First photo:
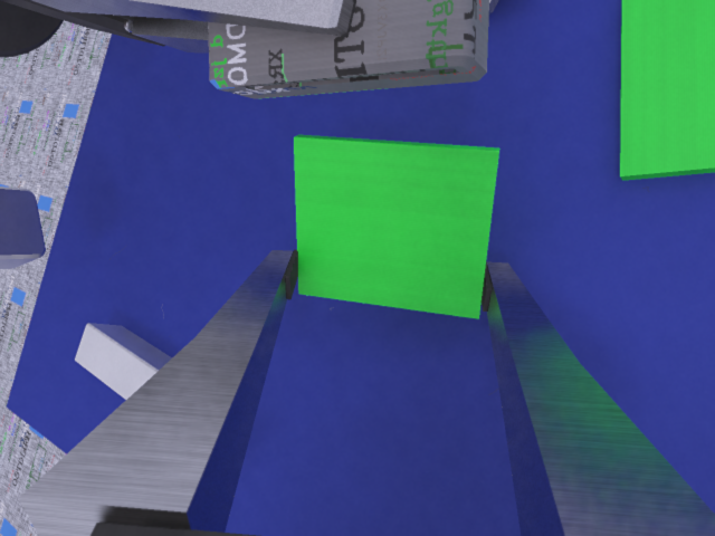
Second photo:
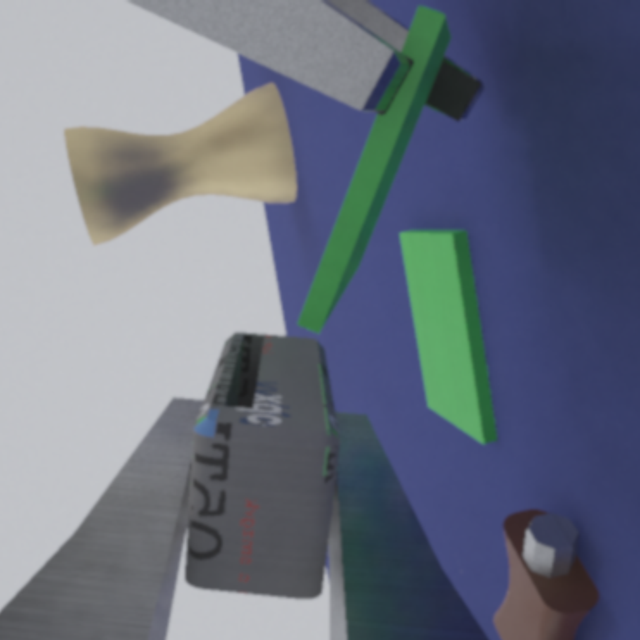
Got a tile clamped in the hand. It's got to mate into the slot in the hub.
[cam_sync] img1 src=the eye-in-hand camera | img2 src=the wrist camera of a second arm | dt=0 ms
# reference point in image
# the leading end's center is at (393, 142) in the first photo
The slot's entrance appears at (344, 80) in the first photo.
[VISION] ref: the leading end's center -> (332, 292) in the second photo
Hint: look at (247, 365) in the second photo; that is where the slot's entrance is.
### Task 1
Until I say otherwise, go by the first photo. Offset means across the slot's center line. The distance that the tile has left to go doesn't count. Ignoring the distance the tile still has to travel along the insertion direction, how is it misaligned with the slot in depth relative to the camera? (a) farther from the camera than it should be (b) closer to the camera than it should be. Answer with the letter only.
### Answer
a
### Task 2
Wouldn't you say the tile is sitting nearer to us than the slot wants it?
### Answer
No
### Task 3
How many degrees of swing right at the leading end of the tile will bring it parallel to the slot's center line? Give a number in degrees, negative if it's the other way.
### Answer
-1
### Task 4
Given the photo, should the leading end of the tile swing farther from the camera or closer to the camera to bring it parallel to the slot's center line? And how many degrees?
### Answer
16 degrees farther
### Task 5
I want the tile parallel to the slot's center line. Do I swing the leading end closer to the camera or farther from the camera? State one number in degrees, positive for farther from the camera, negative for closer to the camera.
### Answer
16
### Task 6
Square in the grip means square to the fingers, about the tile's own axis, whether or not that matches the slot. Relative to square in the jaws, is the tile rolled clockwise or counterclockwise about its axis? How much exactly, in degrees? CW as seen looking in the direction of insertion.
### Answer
11 degrees counterclockwise
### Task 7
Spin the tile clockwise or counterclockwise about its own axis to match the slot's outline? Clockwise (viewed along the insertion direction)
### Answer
counterclockwise
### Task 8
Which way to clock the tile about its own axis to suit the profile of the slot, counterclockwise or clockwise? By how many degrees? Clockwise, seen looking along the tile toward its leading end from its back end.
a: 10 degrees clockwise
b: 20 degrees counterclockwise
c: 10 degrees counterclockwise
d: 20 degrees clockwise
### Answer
c
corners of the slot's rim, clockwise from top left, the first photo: (244, 87), (454, 68), (459, 72), (254, 90)
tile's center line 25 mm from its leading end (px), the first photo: (389, 225)
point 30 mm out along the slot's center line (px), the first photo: (344, 197)
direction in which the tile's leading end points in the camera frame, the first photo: [0.02, -0.91, -0.41]
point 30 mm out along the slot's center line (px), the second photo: (260, 210)
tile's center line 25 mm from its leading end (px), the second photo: (380, 170)
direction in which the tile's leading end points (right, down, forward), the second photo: [-0.31, 0.85, 0.42]
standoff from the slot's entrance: 14.6 mm
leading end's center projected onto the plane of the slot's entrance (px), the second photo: (324, 362)
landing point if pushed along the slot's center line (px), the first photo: (394, 88)
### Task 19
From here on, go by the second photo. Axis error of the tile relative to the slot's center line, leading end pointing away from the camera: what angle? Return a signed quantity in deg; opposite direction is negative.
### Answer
7
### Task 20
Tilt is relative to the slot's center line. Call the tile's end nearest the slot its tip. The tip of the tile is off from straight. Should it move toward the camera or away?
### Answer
toward
